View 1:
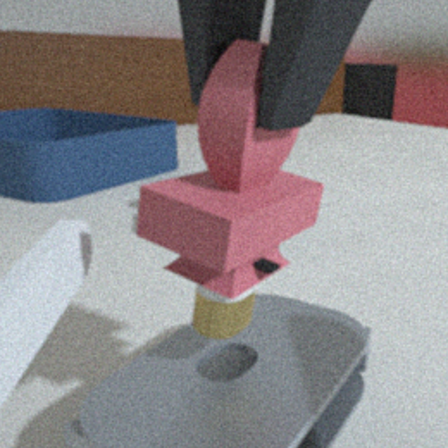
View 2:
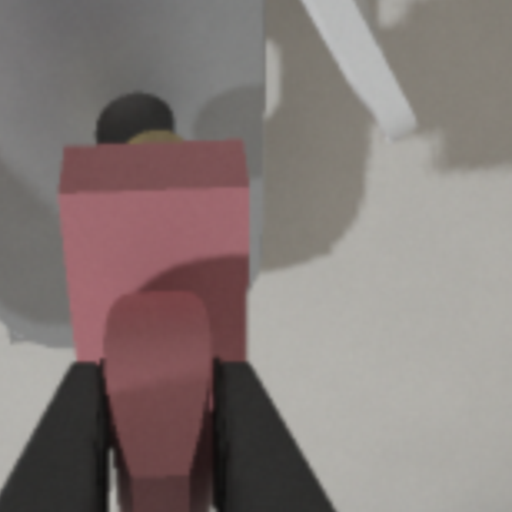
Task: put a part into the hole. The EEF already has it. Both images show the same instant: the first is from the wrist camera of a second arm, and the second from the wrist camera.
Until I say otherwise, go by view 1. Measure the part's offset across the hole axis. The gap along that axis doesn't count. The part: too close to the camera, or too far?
Too far

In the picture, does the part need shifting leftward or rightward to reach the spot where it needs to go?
It needs shifting rightward.

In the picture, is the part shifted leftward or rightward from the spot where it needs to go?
It's shifted leftward.

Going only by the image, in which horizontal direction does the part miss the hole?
Leftward

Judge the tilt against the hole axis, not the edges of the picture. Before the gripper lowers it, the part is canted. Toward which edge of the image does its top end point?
Right

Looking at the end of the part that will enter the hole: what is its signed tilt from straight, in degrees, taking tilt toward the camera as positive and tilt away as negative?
-3.7°
